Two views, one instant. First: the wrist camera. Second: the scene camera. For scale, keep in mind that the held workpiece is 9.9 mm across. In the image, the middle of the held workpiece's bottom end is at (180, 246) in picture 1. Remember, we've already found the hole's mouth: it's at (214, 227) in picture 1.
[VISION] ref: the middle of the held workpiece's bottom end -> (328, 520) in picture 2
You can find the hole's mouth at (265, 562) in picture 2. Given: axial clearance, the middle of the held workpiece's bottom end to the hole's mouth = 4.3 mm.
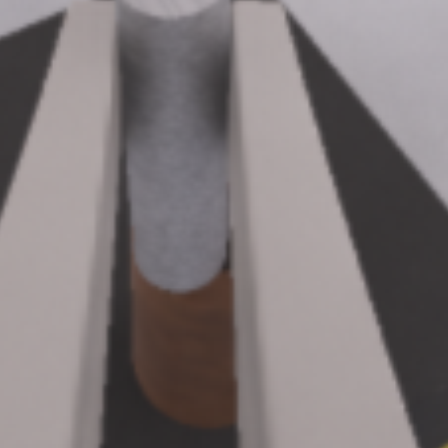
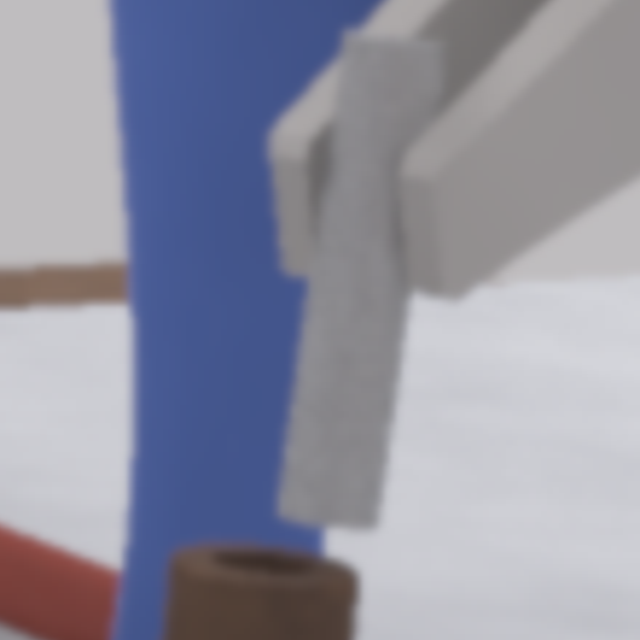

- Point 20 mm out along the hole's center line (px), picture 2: (283, 356)
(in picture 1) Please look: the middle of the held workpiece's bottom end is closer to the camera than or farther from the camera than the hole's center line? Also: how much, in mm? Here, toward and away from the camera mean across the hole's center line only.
Closer, 4.9 mm
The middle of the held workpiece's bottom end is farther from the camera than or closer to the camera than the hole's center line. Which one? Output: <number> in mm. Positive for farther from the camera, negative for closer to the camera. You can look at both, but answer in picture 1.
-4.9
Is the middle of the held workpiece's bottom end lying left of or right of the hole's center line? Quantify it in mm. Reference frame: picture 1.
Left, 3.7 mm
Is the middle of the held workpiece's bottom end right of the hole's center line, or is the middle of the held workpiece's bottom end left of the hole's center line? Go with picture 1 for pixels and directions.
Left
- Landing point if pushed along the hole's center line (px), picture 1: (179, 267)
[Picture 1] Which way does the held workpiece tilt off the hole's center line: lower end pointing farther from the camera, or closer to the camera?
Farther
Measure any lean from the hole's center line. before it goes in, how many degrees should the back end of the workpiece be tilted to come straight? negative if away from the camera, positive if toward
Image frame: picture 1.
-3°
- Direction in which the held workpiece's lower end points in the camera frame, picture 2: [-0.12, 0.99, 0.11]
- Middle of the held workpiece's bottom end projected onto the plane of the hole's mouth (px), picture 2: (324, 563)
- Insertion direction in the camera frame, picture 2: [-0.07, 0.99, 0.14]
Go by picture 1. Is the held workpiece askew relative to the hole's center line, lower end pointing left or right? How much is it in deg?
Right, 1°
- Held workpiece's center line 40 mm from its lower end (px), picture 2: (386, 106)
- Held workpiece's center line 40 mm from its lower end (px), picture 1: (172, 15)
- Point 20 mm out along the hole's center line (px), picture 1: (220, 118)
